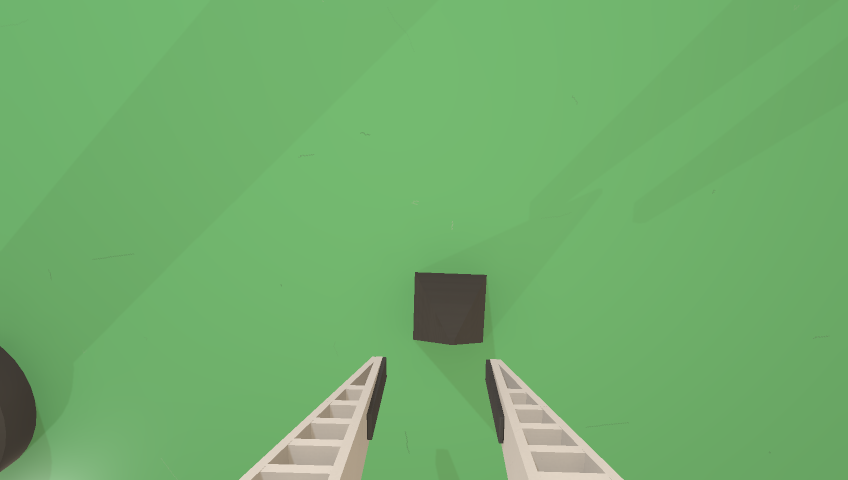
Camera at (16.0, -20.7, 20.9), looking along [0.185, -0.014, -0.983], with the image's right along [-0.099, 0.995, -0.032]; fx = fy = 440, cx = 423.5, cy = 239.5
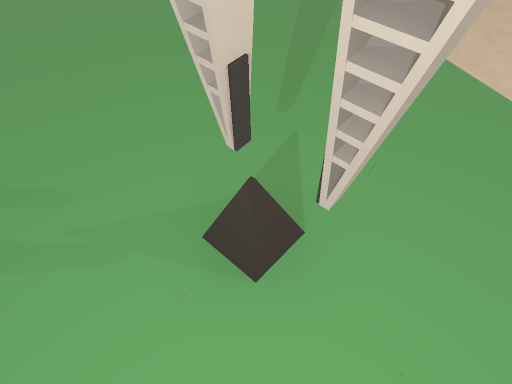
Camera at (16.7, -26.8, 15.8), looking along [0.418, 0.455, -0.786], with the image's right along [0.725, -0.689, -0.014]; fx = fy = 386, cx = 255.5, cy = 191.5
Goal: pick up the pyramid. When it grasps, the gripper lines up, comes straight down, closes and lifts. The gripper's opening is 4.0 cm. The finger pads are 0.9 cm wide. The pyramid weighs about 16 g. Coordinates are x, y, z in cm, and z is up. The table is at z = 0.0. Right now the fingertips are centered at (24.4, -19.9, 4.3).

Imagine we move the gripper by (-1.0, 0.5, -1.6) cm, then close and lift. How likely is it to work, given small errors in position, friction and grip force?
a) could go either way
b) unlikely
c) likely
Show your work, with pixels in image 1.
Open fingertips: (403, 330) and (495, 332)
Their height above the table: 2.7 cm
Way in: clear.
The fingers overlap it by 1.5 cm from their tips.
Width at the pads: 1.3 cm
Once gripped, the pads press on it about 20° from head-on.
Weight: about 16 g
Center of mass: (449, 315), 0.1 cm horizontally from the middle of where it's gripped
The pads can hold that.
Answer: c
